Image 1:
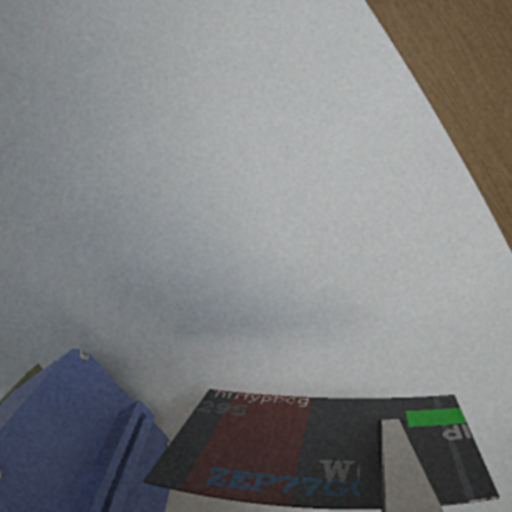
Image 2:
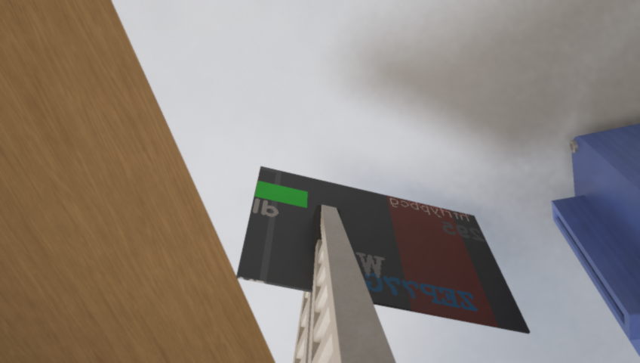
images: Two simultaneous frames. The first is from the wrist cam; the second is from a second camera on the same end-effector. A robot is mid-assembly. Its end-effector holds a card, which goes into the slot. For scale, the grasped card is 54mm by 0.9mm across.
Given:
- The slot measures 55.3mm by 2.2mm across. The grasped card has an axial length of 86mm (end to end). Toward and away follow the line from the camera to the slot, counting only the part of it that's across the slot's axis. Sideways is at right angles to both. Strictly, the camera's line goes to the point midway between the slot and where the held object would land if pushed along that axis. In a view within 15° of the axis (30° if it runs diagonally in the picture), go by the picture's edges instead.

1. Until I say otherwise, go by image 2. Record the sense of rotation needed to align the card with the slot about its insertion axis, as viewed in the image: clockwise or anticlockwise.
anticlockwise
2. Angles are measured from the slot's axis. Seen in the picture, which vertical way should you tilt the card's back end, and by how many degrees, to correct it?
Down, 18°
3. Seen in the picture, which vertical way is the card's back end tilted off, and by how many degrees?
Up, 18°
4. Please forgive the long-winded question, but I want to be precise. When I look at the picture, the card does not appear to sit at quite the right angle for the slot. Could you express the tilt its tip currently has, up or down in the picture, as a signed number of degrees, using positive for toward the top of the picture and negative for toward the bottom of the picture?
-18°
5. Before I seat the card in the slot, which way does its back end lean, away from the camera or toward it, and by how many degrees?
Toward the camera, by 30 degrees.
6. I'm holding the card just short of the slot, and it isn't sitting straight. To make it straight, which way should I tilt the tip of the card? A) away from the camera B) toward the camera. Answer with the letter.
B
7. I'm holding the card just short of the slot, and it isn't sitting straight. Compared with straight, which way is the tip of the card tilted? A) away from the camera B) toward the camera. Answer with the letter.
A
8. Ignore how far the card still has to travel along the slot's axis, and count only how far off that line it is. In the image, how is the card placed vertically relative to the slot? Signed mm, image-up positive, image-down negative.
+1.0 mm
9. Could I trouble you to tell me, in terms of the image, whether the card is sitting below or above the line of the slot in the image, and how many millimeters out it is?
Above, 1.0 mm
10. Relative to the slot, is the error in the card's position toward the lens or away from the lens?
Away from the lens
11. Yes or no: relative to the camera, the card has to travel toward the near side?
Yes
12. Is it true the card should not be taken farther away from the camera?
Yes
